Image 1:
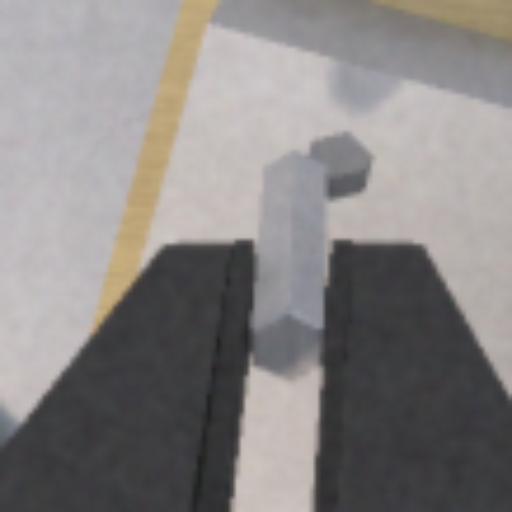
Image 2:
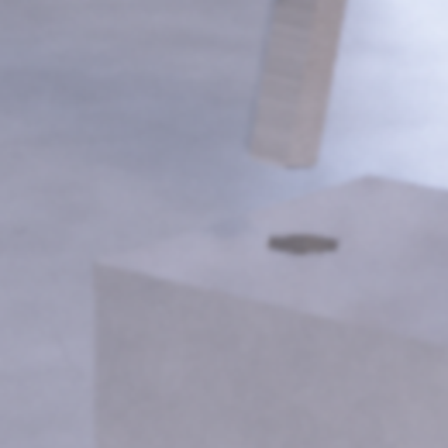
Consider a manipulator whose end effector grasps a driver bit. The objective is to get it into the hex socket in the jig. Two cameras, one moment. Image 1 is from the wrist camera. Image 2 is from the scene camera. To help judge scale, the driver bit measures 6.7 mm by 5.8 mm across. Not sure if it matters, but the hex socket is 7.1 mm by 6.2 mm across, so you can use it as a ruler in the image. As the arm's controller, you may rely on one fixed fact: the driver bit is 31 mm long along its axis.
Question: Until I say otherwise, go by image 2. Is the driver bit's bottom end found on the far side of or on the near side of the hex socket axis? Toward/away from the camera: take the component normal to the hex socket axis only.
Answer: near side
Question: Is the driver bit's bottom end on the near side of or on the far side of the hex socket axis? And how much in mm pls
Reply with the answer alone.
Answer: 3.0 mm to the near side
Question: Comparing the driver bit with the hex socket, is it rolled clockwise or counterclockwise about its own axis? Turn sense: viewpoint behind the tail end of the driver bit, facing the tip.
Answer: counterclockwise
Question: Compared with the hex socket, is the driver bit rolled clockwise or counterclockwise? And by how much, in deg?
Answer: 16° counterclockwise
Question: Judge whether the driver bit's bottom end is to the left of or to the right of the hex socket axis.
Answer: left
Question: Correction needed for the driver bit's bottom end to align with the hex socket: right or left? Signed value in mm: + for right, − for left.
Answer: 2.1
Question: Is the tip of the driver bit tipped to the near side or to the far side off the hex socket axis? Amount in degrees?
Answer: 0°
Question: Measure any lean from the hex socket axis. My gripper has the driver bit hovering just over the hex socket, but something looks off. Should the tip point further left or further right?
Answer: Further right.
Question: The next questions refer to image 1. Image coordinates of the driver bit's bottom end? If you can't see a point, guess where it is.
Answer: (295, 181)
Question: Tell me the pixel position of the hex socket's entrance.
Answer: (338, 166)
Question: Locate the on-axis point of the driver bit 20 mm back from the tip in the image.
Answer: (291, 283)
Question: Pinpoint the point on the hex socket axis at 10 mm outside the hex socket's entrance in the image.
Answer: (332, 196)
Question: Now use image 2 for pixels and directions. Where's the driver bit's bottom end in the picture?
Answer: (279, 160)
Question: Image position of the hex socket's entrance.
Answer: (302, 244)
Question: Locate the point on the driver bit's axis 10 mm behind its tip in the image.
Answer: (300, 44)
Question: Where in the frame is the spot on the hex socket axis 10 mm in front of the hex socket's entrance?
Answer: (304, 130)
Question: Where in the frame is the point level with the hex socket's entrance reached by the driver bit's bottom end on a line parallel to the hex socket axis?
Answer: (277, 253)
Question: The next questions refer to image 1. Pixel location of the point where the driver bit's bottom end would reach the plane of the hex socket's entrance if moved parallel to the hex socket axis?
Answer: (301, 157)
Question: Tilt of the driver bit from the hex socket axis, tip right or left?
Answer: left
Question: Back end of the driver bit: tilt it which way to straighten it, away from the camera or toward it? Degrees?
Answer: Toward the camera, 8°
